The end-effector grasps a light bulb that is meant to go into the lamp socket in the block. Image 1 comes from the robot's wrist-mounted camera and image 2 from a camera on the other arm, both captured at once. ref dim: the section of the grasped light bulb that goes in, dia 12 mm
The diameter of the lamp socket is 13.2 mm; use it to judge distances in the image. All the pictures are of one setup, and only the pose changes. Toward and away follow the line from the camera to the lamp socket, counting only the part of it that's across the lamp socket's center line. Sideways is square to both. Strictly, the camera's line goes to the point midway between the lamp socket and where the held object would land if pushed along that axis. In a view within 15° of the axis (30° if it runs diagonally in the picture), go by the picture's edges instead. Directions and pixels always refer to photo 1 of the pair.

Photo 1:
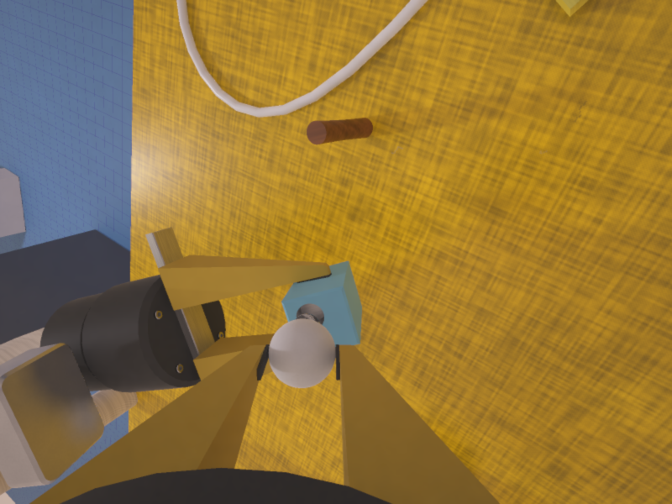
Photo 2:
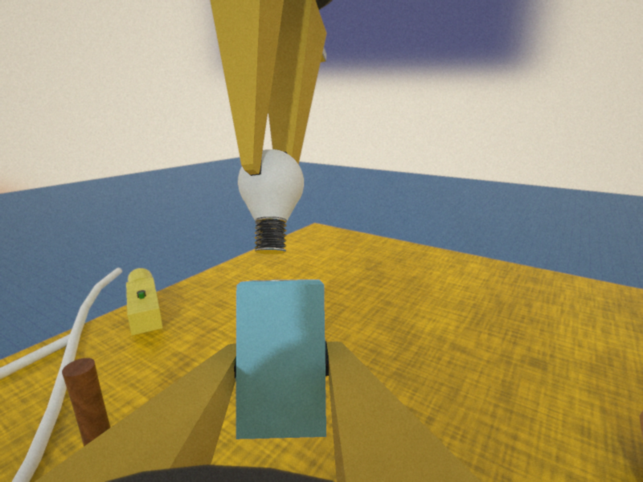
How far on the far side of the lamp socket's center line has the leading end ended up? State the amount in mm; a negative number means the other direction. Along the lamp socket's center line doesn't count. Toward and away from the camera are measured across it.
-0.1

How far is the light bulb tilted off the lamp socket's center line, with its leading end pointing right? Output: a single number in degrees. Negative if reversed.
-5
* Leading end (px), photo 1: (306, 325)
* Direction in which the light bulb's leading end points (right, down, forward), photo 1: [-0.01, -0.19, 0.98]

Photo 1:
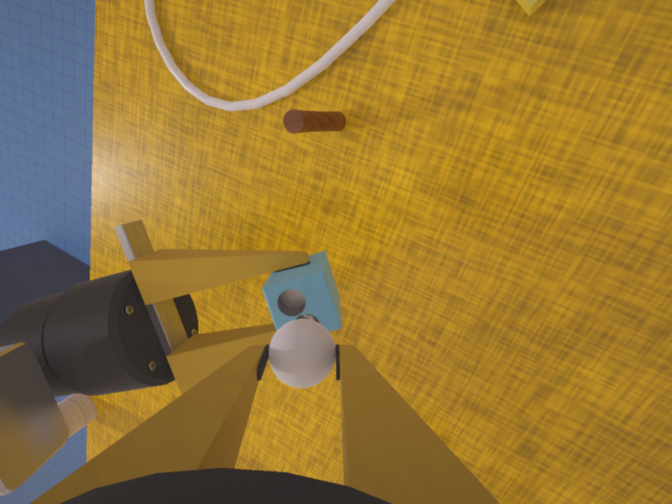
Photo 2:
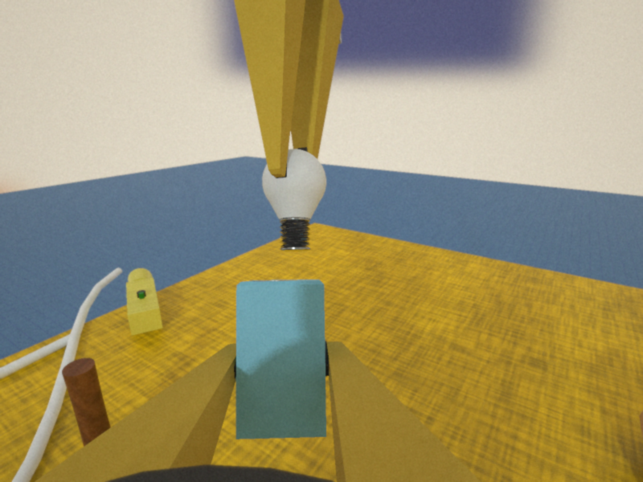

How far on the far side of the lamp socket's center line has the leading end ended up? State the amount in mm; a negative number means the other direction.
4.9

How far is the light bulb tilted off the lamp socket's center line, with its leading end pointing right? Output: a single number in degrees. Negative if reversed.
0
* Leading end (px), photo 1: (306, 326)
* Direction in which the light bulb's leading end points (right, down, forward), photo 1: [-0.01, -0.18, 0.98]

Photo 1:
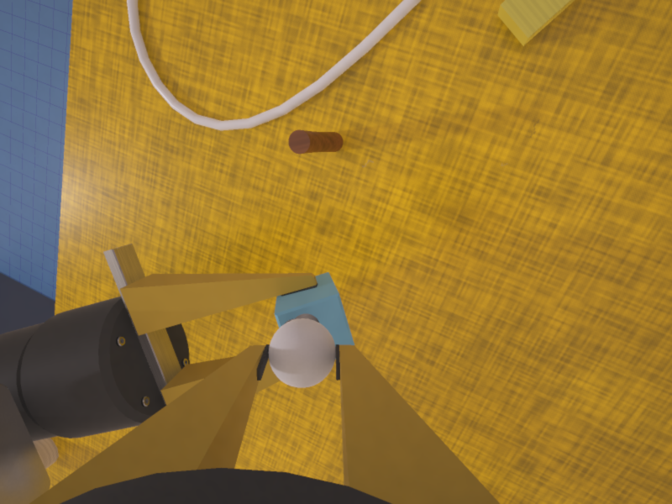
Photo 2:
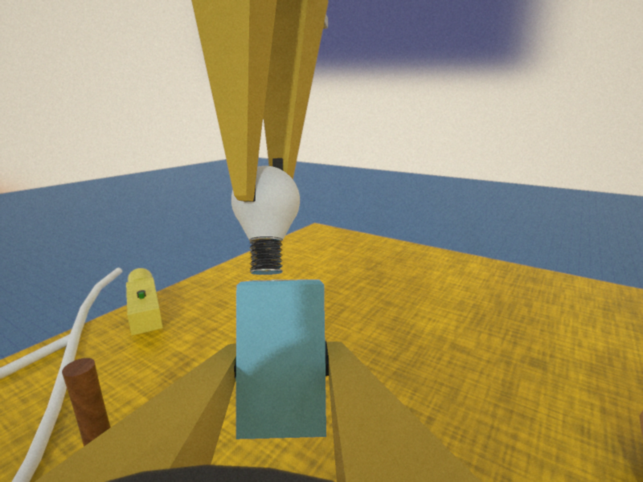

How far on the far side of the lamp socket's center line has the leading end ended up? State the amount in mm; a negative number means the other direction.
0.1

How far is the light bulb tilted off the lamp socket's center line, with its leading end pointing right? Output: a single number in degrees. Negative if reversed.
-6
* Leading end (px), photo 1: (294, 331)
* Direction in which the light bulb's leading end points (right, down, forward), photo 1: [-0.22, -0.09, 0.97]
